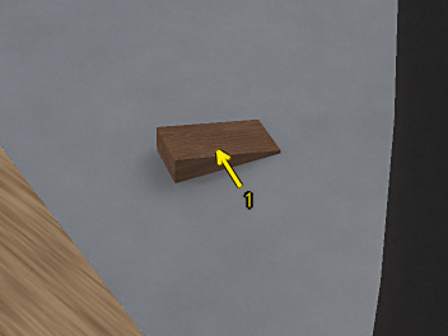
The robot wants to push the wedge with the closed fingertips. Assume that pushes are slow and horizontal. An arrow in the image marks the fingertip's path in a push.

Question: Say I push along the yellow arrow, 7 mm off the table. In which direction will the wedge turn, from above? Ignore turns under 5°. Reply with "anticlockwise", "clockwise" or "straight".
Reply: anticlockwise
